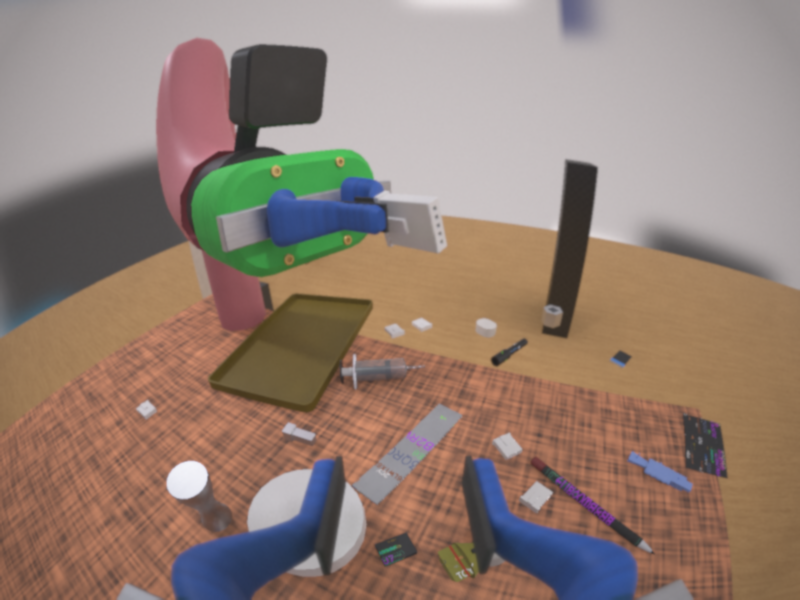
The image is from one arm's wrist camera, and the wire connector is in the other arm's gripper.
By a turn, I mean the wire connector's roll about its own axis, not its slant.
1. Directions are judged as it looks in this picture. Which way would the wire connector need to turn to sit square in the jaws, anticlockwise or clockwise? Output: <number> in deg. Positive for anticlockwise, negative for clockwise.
-15
